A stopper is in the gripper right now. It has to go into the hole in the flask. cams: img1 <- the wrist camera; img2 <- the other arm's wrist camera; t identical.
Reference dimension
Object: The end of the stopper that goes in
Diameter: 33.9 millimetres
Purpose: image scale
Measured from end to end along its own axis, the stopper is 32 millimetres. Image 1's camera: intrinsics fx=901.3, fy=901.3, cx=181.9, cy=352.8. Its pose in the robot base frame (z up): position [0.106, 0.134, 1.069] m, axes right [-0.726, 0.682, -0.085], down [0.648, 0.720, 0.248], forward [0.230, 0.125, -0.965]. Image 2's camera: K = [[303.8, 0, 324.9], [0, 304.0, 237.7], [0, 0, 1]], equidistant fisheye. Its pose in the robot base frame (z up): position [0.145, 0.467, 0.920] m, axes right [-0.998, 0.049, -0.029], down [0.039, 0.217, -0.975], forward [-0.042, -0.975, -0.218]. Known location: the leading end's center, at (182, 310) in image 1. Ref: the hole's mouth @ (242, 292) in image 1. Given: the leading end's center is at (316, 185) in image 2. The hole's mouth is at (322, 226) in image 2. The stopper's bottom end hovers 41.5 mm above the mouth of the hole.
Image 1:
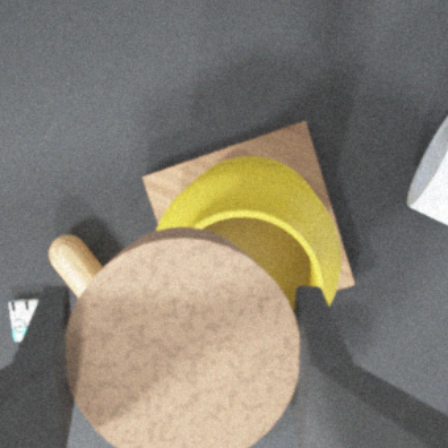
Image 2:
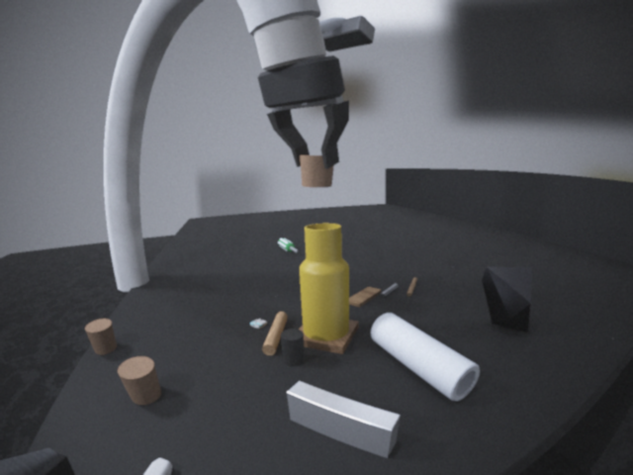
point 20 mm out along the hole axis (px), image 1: (240, 309)
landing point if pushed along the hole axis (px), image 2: (318, 224)
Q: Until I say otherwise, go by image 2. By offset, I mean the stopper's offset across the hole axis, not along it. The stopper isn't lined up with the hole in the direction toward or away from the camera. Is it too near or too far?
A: Too far
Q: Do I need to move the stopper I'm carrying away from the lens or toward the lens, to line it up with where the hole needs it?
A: I need to move it toward the lens.
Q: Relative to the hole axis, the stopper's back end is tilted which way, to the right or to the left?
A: right
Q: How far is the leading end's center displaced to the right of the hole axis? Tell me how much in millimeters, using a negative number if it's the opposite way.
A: -5
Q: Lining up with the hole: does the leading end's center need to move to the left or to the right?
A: right
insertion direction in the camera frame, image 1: [0.08, -0.25, 0.97]
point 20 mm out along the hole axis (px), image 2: (322, 207)
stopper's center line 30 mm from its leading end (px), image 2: (317, 157)
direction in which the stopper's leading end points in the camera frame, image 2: [-0.03, 0.96, 0.28]
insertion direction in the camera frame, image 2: [0.03, 0.98, 0.22]
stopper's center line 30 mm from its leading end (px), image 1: (182, 353)
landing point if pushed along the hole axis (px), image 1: (197, 274)
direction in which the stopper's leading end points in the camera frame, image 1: [0.00, -0.26, 0.96]
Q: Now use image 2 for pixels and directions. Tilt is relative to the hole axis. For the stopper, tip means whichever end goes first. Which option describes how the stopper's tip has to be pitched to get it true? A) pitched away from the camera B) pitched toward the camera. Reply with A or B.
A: B
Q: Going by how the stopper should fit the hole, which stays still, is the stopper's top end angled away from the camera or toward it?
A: The top end is angled 3.9 degrees toward the camera.
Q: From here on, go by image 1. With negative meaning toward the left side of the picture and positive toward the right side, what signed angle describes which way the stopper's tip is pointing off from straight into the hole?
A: -4.9°
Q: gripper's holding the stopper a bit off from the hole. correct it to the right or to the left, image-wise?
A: to the right
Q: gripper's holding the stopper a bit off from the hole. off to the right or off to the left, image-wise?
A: to the left
